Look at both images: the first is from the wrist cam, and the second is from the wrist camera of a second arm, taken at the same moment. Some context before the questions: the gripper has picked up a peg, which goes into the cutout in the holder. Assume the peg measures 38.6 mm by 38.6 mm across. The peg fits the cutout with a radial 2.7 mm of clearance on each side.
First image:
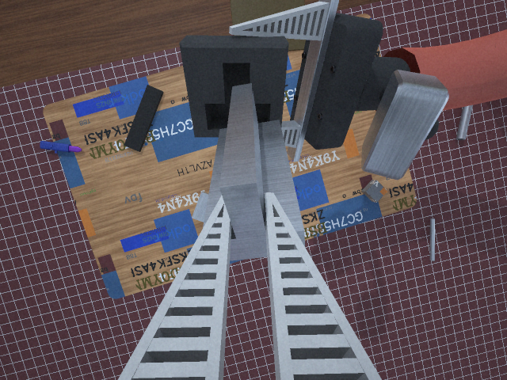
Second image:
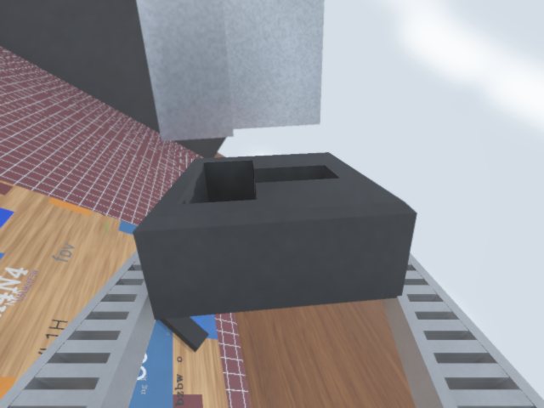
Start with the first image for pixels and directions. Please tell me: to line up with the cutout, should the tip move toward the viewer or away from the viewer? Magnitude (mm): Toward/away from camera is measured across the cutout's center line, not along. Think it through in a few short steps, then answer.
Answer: The first image: tip at (247, 116), cutout at (237, 99)
The second image: tip at (245, 126), cutout at (263, 174)
Let g be the gap along the axis, d the offset away from the first image's camera, and s the offset to the right in the first image
s ≈ 6.8 mm
In the first image it looks 9.3 mm out along the axis: 0.36 g + 0.93 d - 0.05 s = 9.3
In the second image it looks 13.2 mm out along the axis: 0.96 g - 0.27 s = 13.2
Solving: g = 15.7 mm, d = 4.3 mm
Answer: Toward, 4.3 mm
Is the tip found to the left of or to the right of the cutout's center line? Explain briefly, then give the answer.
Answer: Tip at (247, 116), cutout at (237, 99)
Gap along the axis ≈ 15.6 mm
Pushed straight in, it lands at (247, 106)
Its miss has a component of 10.3 px to the right
Scale that way ≈ 1.5 px/mm
Offset = 10.3 / 1.5 = 6.9 mm
Answer: Right
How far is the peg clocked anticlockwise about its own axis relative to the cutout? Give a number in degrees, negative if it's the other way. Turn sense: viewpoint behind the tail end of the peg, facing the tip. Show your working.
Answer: Across its tip, its midline runs from (217, 121) to (278, 111)
Matched to the cutout, that would run from (216, 116) to (278, 116)
So it's rolled about 10° anticlockwise
Answer: 10
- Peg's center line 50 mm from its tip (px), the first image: (248, 161)
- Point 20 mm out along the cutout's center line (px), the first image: (236, 112)
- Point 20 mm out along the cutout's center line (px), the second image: (260, 107)
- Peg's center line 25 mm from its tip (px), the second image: (238, 17)
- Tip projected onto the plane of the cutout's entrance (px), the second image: (249, 181)
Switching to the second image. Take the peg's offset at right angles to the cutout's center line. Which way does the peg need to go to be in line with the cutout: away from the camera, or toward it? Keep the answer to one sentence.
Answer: It needs to go away from the camera.
